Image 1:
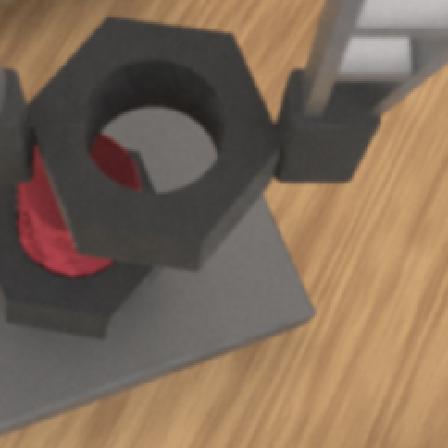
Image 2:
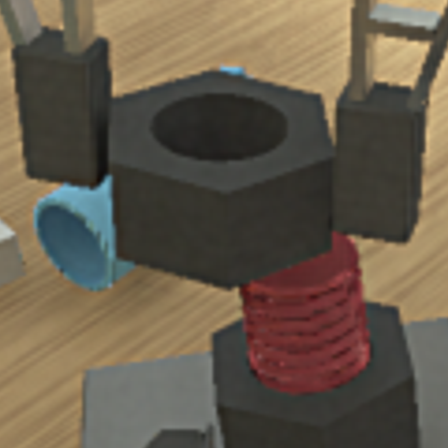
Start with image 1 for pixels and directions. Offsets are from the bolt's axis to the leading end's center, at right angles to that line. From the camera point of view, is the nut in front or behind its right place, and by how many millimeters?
Behind, 2.3 mm
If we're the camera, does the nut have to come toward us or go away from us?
toward us
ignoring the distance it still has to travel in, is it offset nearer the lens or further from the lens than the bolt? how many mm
further from the lens, 2.3 mm
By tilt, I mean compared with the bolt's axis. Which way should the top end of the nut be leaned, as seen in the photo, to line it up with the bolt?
Right
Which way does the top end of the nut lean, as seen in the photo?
Left
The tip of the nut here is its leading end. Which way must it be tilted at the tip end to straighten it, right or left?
left
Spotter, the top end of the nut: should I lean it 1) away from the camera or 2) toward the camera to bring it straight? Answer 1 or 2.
1
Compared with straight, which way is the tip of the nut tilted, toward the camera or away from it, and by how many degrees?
Away from the camera, 3°
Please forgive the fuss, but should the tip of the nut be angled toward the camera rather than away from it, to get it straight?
Yes
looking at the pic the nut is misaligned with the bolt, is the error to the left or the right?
to the right
